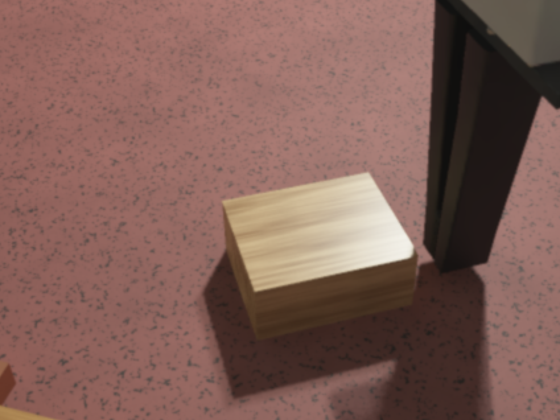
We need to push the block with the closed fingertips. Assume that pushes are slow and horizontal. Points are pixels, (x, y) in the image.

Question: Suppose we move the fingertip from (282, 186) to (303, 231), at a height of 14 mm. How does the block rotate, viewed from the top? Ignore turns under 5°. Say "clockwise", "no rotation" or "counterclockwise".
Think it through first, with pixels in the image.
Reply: In the image, it goes mostly down.
The center of mass is at (315, 252).
The push's line passes through the center of mass.
Pushing down, through the center of mass, slides it with almost no turn.
Answer: no rotation
